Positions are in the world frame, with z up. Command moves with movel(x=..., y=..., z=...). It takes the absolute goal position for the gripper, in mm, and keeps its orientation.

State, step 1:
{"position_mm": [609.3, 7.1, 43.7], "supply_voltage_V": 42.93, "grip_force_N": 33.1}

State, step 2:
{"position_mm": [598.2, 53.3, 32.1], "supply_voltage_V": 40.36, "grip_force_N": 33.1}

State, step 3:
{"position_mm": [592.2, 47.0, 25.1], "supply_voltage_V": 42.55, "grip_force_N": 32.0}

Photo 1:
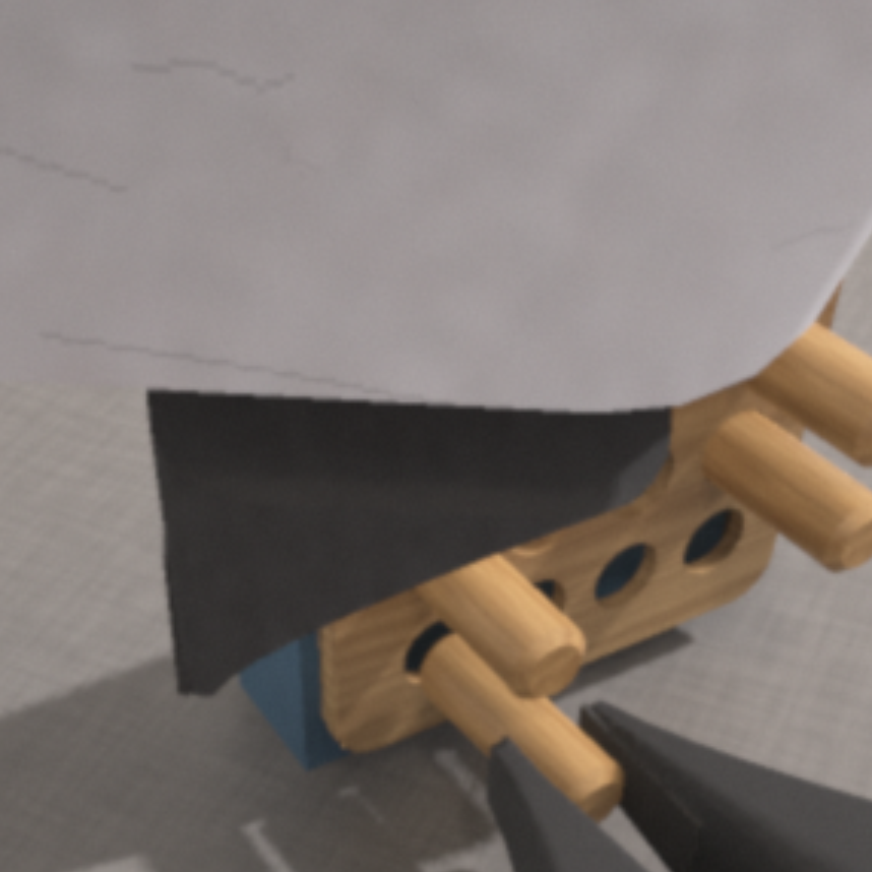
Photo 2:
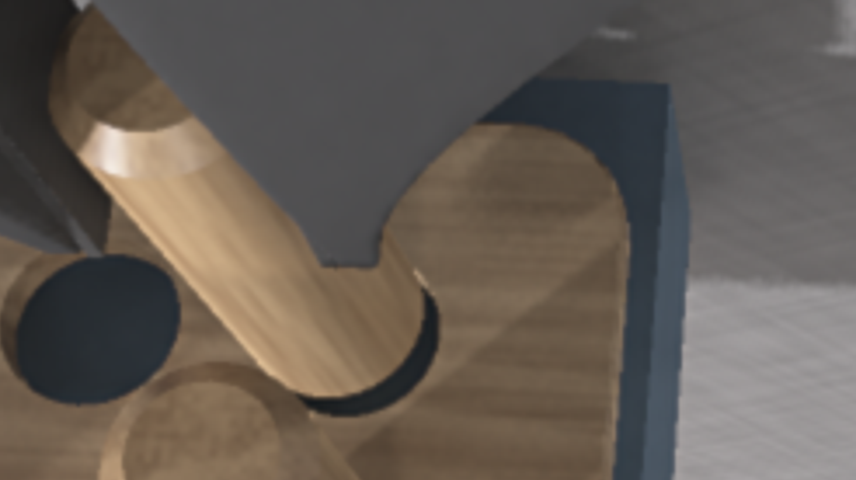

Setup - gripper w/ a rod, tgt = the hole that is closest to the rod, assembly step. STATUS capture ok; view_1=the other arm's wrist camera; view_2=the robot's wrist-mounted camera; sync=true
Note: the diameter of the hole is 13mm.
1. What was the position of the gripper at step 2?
[598.2, 53.3, 32.1]
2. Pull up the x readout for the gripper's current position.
592.2
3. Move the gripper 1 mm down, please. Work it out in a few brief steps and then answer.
Now at [592.2, 47.0, 25.1]
Move by [0.0, 0.0, -1.0]
x: 592.2 + 0.0 = 592.2
y: 47.0 + 0.0 = 47.0
z: 25.1 - 1.0 = 24.1
Answer: movel(x=592.2, y=47.0, z=24.1)
